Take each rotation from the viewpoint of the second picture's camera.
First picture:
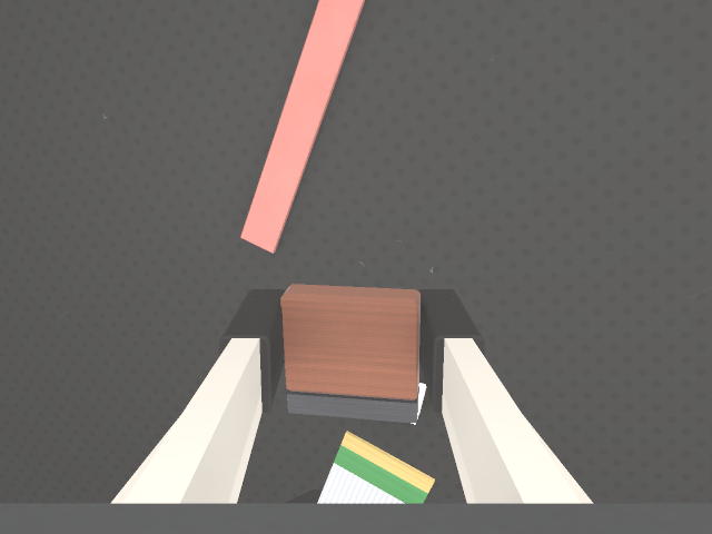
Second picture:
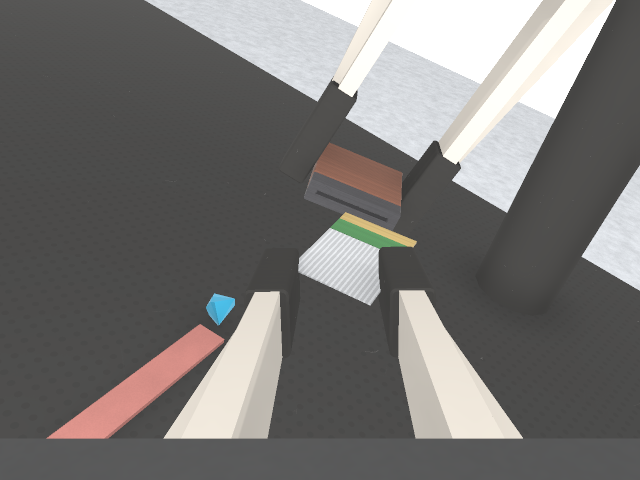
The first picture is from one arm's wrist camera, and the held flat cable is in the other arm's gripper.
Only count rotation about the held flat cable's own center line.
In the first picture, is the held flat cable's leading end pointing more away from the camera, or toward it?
toward
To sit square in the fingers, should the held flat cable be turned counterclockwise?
yes
